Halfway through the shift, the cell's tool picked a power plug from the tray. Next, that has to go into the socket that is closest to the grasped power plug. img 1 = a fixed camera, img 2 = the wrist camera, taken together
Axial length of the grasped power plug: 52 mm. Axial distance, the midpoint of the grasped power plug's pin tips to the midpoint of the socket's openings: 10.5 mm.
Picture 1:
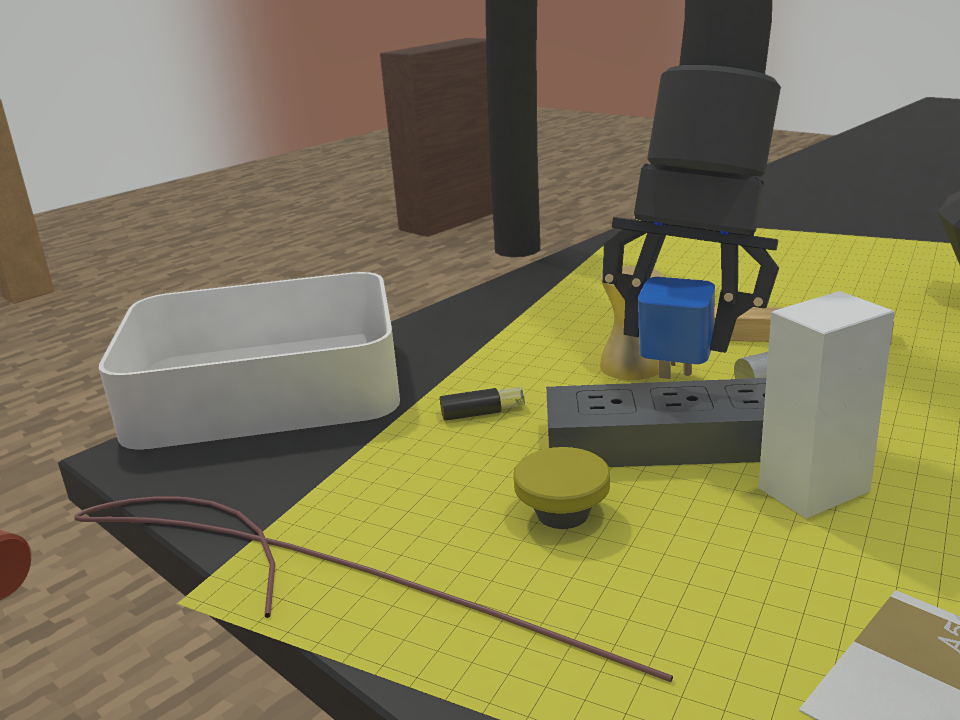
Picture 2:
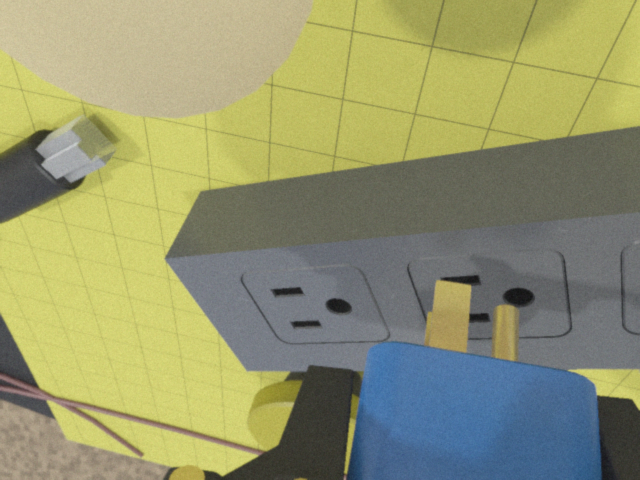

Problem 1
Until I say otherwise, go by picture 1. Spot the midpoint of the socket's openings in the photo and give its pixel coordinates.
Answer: (681,398)
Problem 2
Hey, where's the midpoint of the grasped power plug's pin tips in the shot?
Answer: (676,372)
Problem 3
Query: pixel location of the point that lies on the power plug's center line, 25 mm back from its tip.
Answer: (676,335)
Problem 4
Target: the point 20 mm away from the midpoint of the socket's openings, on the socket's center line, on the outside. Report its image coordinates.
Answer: (682,365)
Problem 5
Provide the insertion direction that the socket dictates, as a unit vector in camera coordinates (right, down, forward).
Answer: [0.07, 0.90, 0.42]
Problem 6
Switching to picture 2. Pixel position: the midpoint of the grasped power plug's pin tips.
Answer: (475,303)
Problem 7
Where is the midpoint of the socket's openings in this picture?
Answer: (490,299)
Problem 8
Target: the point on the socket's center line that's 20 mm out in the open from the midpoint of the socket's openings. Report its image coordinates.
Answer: (488,379)
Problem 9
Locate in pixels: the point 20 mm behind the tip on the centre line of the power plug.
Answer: (468,404)
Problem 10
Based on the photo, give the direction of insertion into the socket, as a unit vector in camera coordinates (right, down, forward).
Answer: [0.21, -0.70, 0.68]
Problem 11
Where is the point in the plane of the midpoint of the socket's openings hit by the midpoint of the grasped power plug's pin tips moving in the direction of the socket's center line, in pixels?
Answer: (476,264)
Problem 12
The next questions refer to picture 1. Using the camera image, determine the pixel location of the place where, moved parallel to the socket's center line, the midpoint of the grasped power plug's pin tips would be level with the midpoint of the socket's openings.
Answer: (676,389)
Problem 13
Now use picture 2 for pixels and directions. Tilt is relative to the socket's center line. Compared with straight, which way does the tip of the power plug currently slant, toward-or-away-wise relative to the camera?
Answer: Toward the camera
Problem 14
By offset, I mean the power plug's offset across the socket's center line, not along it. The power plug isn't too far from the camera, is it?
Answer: No, it isn't.
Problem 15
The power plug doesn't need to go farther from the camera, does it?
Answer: Yes, it does.
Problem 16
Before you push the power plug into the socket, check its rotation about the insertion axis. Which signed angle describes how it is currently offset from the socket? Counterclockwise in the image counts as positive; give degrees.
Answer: -20°
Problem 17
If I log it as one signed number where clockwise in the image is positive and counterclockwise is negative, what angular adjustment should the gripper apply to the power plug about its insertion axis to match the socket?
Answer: -20°
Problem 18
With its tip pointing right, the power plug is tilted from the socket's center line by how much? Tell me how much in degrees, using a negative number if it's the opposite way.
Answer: 1
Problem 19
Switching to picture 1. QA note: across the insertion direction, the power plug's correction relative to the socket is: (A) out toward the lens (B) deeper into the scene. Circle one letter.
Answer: A
